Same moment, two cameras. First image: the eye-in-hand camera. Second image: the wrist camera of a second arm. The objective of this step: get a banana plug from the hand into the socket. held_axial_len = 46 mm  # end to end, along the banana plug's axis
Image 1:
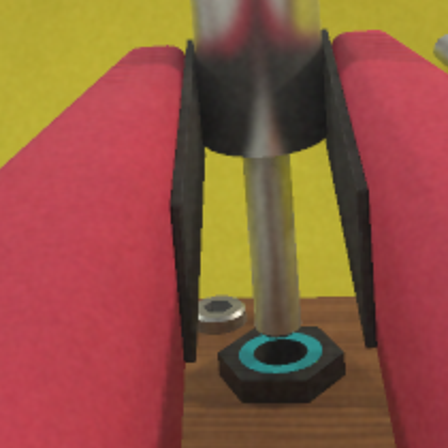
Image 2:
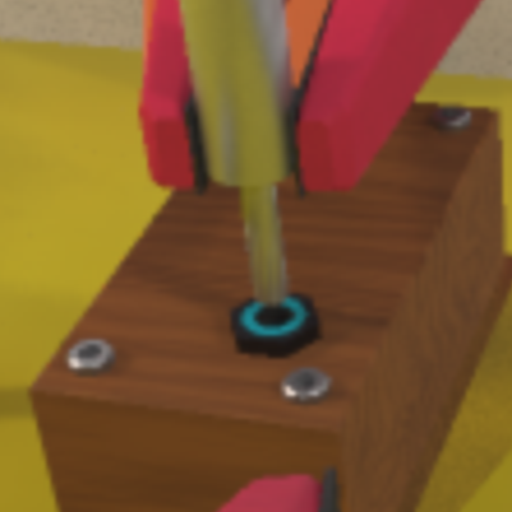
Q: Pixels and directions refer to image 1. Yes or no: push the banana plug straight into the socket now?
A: Yes. It's lined up and straight, so guide it straight in.
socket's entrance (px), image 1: [280, 352]
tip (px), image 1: [278, 331]
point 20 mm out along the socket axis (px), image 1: [264, 136]
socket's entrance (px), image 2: [274, 316]
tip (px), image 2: [272, 299]
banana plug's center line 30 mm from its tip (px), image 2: [240, 60]
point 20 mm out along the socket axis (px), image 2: [253, 163]
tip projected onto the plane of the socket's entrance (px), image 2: [274, 315]
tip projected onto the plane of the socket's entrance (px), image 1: [280, 353]
